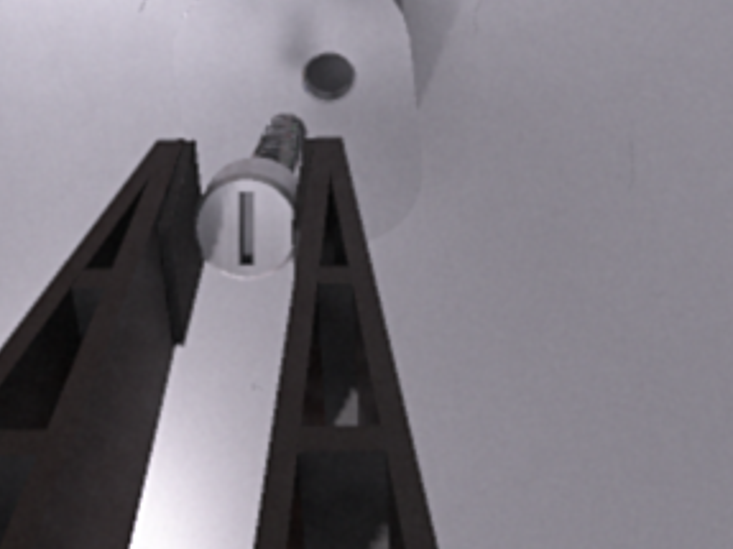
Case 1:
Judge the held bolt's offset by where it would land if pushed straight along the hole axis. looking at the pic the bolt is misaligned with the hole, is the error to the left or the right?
to the left
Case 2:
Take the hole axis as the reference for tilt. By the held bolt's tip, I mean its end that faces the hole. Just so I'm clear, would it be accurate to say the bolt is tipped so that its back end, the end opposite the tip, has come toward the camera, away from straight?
Yes
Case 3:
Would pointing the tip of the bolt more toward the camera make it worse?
No
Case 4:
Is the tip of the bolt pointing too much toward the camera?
No
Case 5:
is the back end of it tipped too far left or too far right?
left
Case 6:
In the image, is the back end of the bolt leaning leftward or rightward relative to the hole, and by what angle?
Leftward, 4.0°
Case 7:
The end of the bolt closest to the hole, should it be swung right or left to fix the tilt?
It should be swung left.
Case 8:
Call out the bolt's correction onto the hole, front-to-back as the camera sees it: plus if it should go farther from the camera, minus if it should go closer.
-2.5 mm
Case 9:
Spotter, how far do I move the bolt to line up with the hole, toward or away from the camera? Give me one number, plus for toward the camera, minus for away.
+2.5 mm
